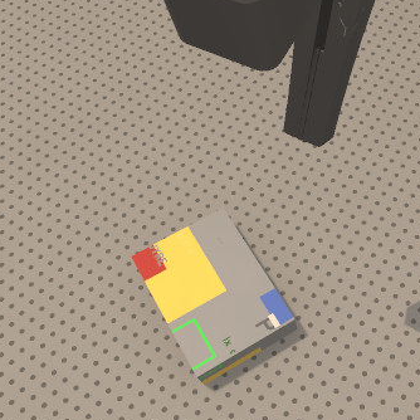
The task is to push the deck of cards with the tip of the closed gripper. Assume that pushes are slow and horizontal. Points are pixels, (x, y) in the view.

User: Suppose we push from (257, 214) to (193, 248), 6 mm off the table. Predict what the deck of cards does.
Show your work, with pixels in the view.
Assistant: In the view, it goes mostly left.
The center of mass is at (214, 292).
The push's line passes above the center of mass.
Pushing left, above the center of mass, turns it counterclockwise.
Answer: It slides, and turns counterclockwise by about 30° (seen from above).
